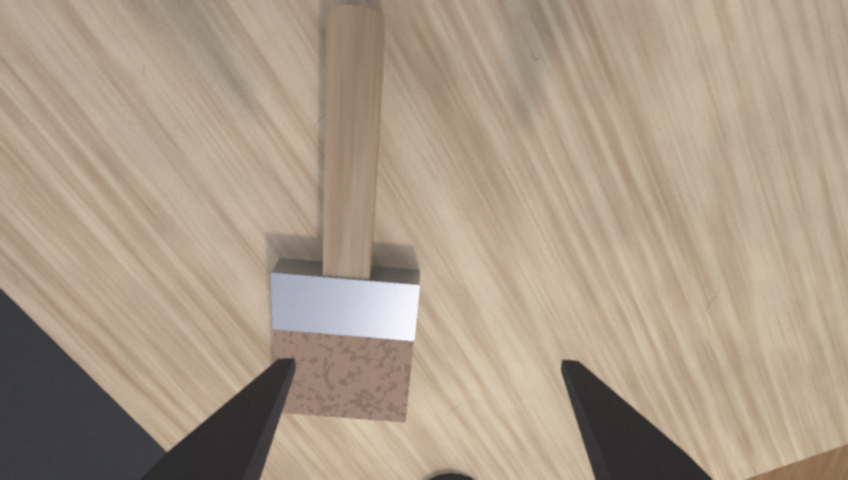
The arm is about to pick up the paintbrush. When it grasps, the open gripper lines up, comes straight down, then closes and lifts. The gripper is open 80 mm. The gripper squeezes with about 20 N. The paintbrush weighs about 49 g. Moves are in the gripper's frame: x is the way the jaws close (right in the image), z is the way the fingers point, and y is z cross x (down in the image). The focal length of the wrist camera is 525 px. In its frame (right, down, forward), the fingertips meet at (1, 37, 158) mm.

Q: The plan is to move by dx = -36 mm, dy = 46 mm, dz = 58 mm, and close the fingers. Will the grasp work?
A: Yes

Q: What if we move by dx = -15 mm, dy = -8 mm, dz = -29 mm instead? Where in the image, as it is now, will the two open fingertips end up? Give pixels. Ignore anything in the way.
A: (205, 407) and (531, 410)

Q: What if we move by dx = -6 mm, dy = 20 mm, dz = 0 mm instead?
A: (283, 414) and (535, 416)

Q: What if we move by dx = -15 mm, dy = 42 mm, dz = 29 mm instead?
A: (286, 404) and (494, 405)
